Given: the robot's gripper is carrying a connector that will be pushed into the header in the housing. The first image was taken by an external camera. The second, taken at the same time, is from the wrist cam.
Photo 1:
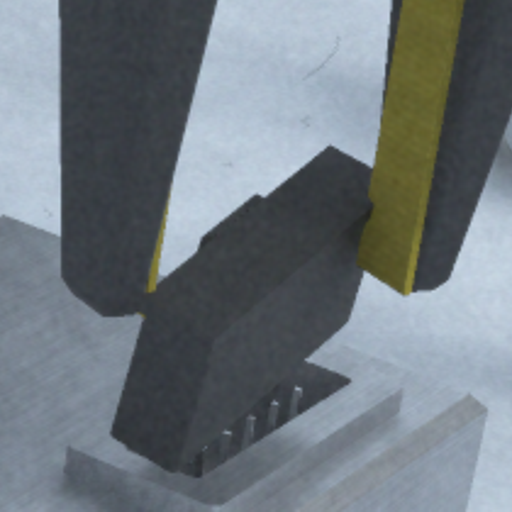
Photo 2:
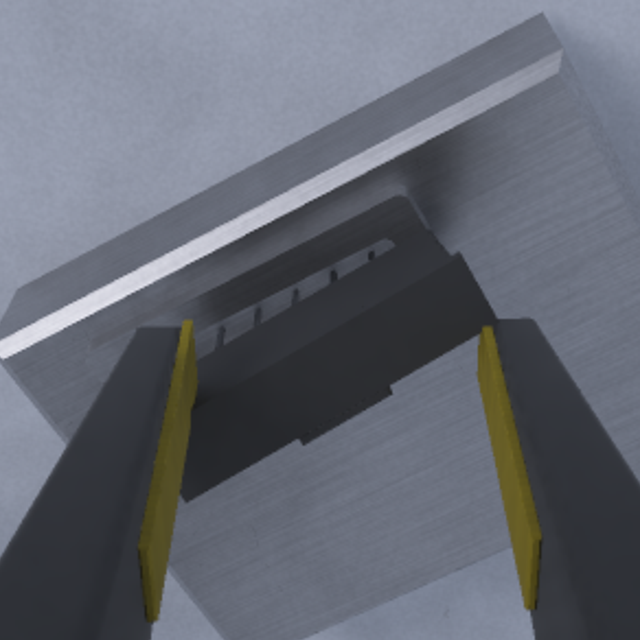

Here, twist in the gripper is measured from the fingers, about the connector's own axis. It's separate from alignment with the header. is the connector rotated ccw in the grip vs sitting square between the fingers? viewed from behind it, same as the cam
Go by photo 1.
yes
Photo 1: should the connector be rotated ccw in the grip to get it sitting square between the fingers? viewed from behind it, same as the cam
no
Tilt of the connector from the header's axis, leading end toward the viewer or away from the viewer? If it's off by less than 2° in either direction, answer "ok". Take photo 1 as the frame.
away
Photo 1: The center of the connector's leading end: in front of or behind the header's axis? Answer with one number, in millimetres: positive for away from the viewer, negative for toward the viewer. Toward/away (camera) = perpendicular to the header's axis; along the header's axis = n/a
-5.9
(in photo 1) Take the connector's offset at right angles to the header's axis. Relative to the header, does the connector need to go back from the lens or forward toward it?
Back from the lens, 5.9 mm.
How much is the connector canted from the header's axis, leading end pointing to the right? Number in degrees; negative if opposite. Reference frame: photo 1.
-5
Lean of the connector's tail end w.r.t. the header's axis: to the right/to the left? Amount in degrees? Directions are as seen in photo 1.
5° right
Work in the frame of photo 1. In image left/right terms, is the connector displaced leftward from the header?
Yes
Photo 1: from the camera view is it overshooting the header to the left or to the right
to the left
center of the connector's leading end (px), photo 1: (231, 377)
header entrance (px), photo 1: (241, 412)
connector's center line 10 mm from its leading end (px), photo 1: (253, 307)
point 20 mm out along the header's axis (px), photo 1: (274, 250)
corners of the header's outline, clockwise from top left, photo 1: (121, 448), (282, 351), (355, 379), (197, 479)
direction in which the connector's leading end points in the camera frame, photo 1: [-0.12, 0.85, 0.52]
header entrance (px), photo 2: (274, 329)
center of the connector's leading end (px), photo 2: (311, 331)
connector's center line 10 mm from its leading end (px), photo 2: (317, 354)
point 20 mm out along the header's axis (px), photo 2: (266, 414)
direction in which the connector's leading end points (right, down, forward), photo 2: [-0.12, -0.18, 0.98]
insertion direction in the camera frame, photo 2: [-0.03, -0.42, 0.91]
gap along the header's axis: 6.5 mm
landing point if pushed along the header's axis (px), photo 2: (312, 306)
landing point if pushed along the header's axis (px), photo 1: (221, 430)
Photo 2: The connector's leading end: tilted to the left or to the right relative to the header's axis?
left
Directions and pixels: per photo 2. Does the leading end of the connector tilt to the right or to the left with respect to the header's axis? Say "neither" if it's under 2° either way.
left
